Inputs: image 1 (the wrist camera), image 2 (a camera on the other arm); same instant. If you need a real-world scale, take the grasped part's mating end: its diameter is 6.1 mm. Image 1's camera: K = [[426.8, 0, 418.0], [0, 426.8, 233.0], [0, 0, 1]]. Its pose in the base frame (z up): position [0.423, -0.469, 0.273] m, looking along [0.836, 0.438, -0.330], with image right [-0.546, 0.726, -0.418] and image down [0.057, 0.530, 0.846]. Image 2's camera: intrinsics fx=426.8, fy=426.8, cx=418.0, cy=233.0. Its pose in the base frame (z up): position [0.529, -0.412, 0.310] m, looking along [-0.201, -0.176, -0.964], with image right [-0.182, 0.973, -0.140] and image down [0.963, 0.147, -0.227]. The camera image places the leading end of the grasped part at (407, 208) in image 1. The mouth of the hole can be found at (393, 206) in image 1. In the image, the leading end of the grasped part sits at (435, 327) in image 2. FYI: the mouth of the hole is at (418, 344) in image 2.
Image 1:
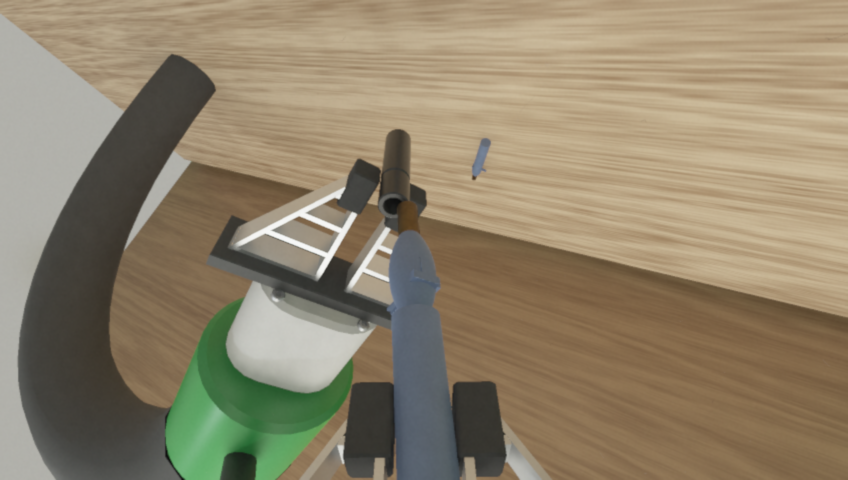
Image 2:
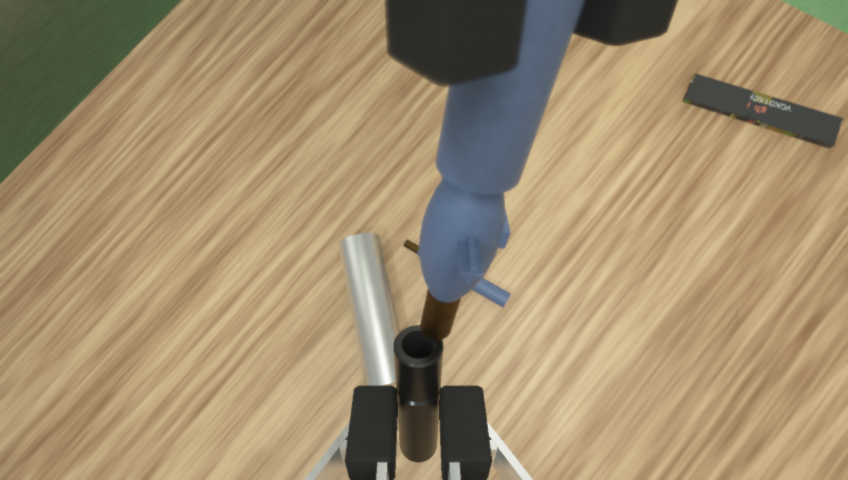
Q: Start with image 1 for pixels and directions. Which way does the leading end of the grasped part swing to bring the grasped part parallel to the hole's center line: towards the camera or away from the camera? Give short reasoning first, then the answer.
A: If it were straight, the grasped part would be seen about 36° from end-on
It's seen about 43° from end-on
Its back end leans 43 - 36 = 7° away from the camera, so its leading end points towards the camera
So: away
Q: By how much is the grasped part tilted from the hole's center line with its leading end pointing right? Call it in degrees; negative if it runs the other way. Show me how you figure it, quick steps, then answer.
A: Leading end at (407, 208)
50 mm back along its center line: (419, 367)
If it were straight, that would be at (402, 353)
The difference has a component of 19.0 px right
At about 4.78 px/mm, that's 19.0 / 4.78 = 4.0 mm
Its back end leans asin(4.0 / 50) = 5° that way, so its leading end points left
So: -5
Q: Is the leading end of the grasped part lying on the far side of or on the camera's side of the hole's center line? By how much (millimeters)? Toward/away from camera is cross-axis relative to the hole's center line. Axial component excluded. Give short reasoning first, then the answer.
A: Image 1: leading end at (407, 208), hole at (393, 206)
Image 2: leading end at (435, 327), hole at (418, 344)
Let g be the gap along the axis, d the offset away from image 1's camera, and s the offset to the right in image 1
s ≈ 4.1 mm
In image 1 it looks 0.2 mm out along the axis: 0.59 g + 0.81 d - 0.02 s = 0.2
In image 2 it looks 3.1 mm out along the axis: 0.58 g - 0.73 d + 0.36 s = 3.1
Solving: g = 1.7 mm, d = -0.9 mm
So: camera's side, 0.9 mm
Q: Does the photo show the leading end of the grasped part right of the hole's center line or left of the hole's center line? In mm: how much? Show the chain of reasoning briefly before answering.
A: Leading end at (407, 208), hole at (393, 206)
Gap along the axis ≈ 1.8 mm
Pushed straight in, it lands at (407, 204)
Its miss has a component of 13.8 px right
Scale that way ≈ 3.36 px/mm
Offset = 13.8 / 3.36 = 4.1 mm
So: right, 4.1 mm
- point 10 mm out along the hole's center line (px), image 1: (391, 227)
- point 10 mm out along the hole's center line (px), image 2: (418, 309)
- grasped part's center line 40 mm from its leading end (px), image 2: (482, 151)
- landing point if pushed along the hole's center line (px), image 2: (435, 332)
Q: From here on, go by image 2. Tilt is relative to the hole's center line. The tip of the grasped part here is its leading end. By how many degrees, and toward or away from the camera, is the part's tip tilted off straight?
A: 4 degrees, away from the camera.
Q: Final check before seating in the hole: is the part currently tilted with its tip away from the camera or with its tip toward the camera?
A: It is tilted with its tip 4° away from the camera.
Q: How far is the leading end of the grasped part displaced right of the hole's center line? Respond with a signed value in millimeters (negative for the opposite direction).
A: +3.2
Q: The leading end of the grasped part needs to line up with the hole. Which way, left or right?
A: left
